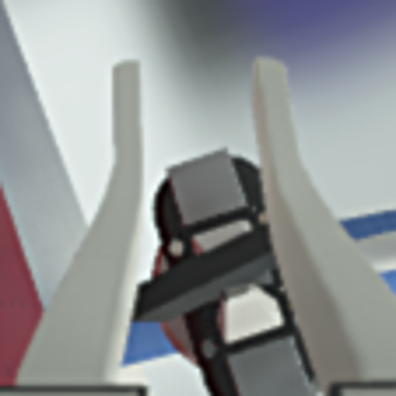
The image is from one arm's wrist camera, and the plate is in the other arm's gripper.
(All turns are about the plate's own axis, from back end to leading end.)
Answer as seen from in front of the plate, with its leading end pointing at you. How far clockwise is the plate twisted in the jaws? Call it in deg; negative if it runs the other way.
-7
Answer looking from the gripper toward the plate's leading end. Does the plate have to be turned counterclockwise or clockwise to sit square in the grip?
Counterclockwise
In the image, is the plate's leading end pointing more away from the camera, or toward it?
Toward
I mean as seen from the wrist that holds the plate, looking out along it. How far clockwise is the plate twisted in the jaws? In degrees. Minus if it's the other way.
7
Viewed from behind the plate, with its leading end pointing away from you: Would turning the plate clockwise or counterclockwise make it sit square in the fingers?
Counterclockwise
